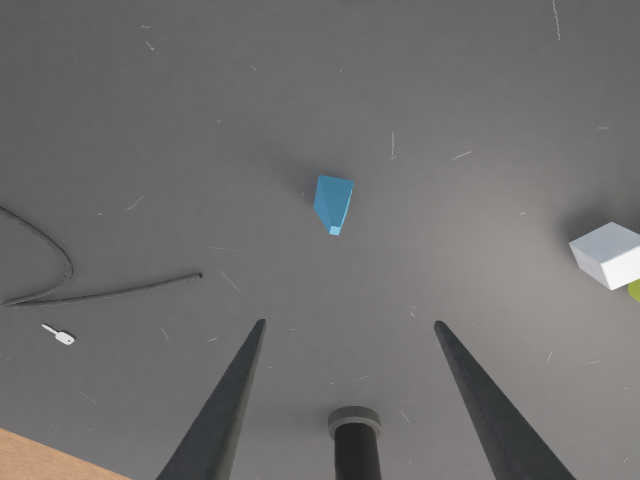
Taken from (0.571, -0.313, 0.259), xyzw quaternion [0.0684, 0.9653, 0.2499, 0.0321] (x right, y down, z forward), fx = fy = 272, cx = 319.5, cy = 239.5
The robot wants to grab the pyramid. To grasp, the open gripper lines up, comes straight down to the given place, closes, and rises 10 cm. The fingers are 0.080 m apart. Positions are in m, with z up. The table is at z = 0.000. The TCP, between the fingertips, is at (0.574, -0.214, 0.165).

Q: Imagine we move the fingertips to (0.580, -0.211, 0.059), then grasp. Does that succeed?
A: No.
